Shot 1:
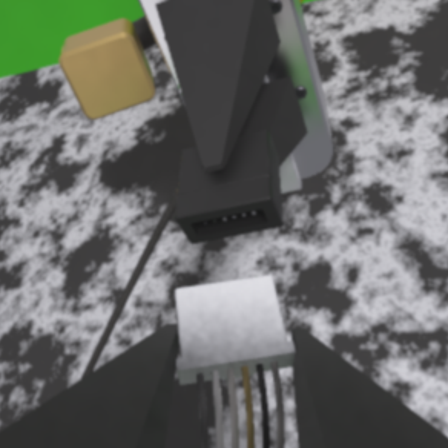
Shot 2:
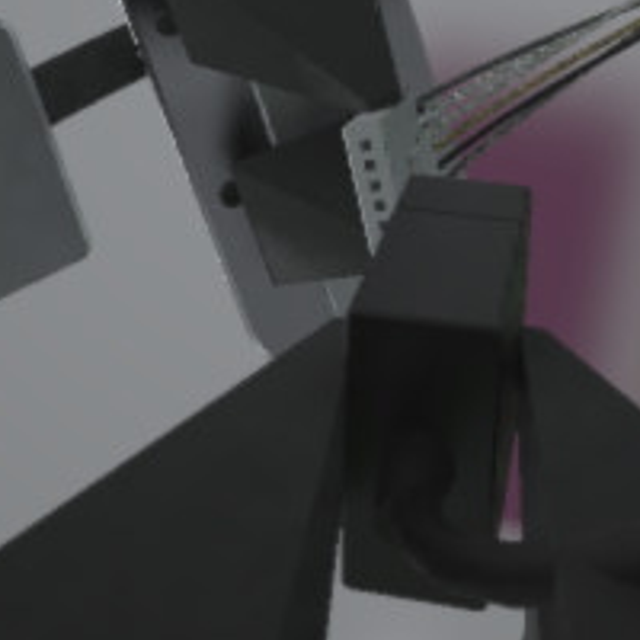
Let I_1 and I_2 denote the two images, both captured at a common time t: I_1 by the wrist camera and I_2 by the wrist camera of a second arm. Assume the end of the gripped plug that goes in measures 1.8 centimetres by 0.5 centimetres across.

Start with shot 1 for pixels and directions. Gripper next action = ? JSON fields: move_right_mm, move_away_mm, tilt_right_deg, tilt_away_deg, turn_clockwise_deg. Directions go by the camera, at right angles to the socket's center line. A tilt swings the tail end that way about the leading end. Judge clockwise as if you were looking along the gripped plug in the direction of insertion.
{"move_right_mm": 0.7, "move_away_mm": 15.1, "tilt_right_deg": -9, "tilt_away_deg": 0, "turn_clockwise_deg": -17}
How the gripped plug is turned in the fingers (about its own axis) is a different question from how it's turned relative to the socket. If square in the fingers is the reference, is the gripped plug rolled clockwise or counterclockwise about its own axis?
counterclockwise
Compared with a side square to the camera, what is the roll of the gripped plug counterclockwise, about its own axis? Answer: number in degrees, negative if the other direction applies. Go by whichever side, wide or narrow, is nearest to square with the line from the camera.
-3
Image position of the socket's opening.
(229, 222)
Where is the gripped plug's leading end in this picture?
(224, 288)
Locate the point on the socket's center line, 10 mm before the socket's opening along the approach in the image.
(228, 257)
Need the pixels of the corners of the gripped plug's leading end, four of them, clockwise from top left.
(174, 288), (271, 273), (271, 288), (177, 302)
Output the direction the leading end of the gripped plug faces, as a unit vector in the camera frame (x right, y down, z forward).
[-0.15, -0.69, 0.71]
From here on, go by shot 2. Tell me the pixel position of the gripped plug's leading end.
(377, 195)
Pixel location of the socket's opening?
(464, 298)
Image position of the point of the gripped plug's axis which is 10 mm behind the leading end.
(397, 173)
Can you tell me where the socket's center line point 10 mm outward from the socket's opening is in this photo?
(479, 247)
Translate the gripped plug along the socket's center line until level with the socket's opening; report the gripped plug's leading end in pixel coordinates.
(314, 320)
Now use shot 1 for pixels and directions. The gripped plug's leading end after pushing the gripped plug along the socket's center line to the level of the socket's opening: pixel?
(227, 179)
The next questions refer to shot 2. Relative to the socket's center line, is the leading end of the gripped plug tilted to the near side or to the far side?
near side
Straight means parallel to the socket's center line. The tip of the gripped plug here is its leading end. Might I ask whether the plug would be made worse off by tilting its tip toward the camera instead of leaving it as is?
Yes
